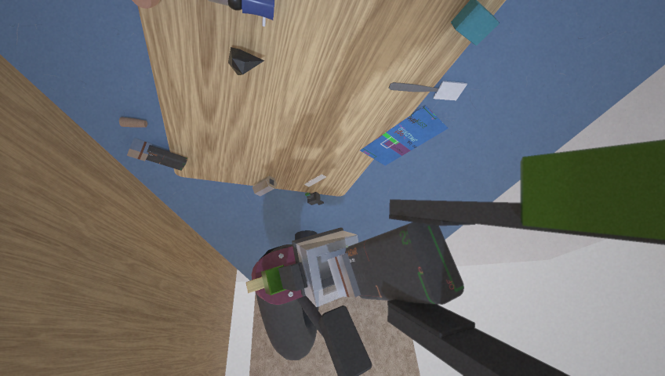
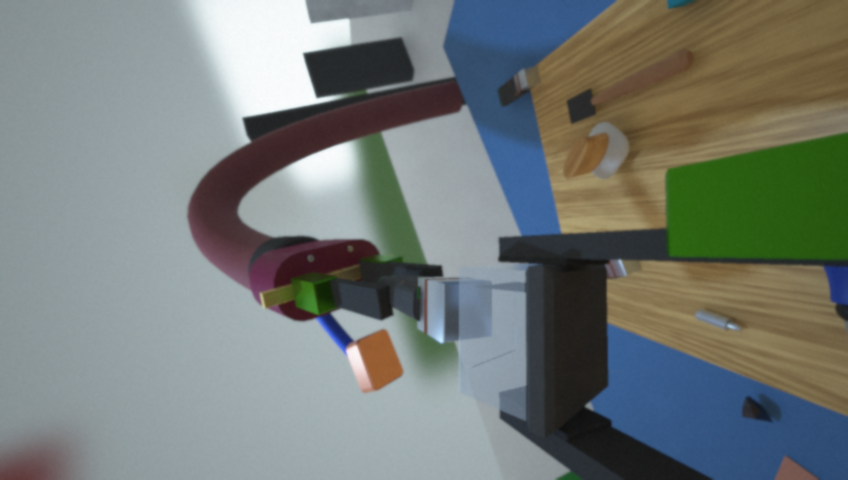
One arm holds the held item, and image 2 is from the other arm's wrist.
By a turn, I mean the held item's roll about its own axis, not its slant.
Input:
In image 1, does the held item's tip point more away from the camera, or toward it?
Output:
away
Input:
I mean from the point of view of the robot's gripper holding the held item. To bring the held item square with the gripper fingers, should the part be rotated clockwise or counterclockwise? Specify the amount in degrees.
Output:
clockwise, 14°
